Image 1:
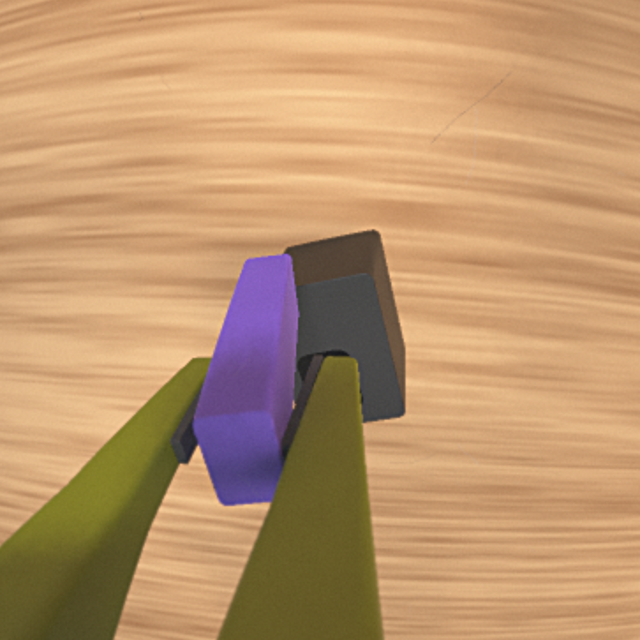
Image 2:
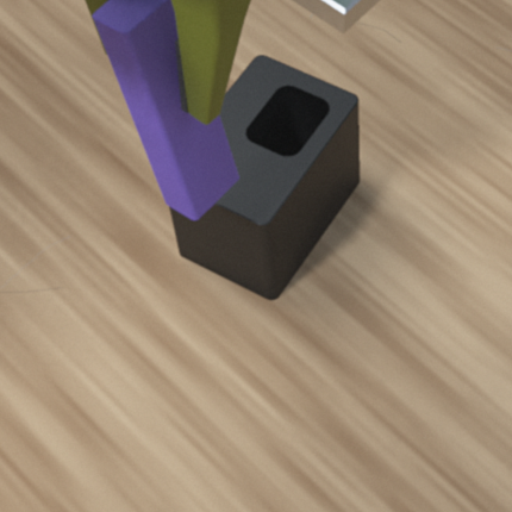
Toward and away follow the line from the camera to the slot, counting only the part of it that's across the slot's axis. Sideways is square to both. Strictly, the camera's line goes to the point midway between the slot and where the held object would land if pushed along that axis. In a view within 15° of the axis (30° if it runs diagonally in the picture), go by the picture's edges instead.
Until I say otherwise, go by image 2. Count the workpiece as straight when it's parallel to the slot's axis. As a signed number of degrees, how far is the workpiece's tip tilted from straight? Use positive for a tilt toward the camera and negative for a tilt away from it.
+5°
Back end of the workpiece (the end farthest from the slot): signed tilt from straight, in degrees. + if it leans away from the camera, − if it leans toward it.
5°
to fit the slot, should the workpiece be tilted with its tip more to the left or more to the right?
left
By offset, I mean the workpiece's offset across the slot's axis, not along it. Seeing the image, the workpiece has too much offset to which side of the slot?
The left
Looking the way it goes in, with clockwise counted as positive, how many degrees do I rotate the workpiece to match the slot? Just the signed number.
-9
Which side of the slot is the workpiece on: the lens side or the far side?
the lens side
